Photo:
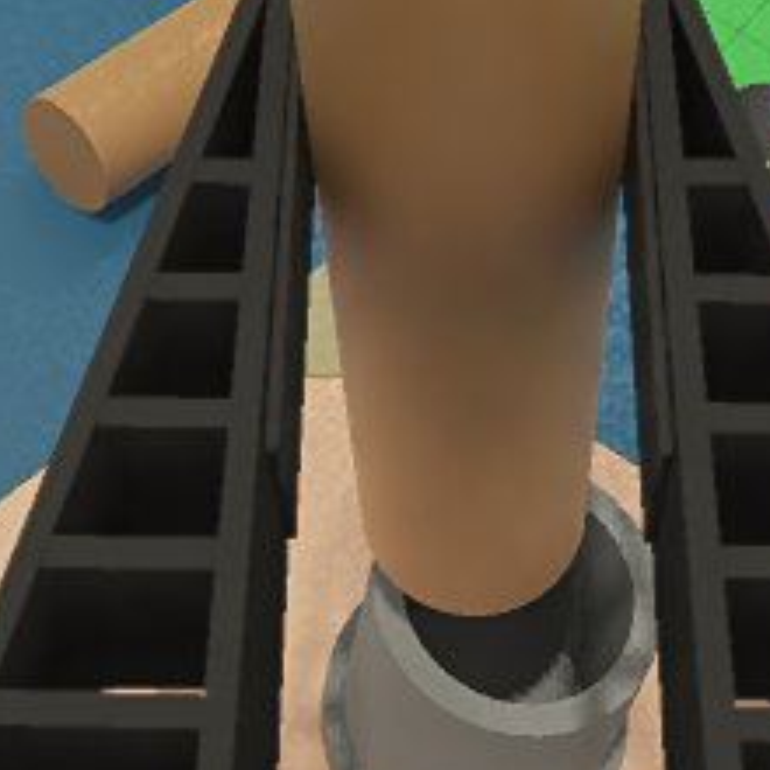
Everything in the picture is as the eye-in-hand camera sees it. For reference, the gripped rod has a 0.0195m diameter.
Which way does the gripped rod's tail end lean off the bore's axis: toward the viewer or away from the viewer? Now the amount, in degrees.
8° toward

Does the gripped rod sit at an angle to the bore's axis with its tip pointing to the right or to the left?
Right
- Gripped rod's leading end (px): (472, 502)
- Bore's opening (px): (518, 587)
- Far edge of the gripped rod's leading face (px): (504, 402)
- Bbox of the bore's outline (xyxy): [402, 479, 634, 704]
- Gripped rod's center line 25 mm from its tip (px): (470, 377)
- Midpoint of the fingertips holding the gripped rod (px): (466, 7)
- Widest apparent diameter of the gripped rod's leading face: 226 px
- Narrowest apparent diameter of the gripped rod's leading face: 216 px
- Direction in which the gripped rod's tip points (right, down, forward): [0.06, 0.61, 0.79]

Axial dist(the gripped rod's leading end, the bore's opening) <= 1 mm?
No
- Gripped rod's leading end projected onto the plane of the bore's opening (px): (453, 568)
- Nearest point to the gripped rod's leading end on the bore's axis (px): (541, 522)
